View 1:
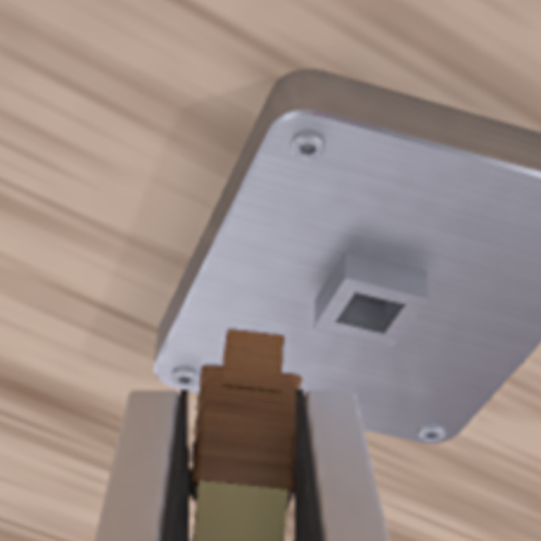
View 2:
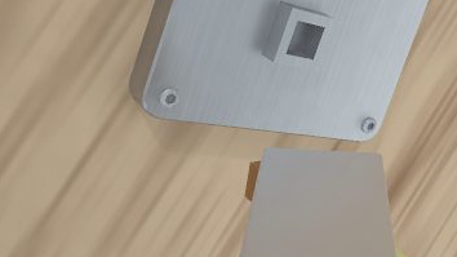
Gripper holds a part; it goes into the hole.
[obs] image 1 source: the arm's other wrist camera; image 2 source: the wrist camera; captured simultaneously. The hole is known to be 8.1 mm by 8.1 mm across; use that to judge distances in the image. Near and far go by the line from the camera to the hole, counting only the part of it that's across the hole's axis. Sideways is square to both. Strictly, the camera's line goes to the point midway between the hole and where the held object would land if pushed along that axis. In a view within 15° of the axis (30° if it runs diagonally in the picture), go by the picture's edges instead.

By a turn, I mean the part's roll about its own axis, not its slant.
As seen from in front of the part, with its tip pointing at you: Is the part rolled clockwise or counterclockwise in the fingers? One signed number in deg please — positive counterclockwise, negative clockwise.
6
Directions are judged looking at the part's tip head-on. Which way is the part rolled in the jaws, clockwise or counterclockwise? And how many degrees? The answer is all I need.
6° counterclockwise
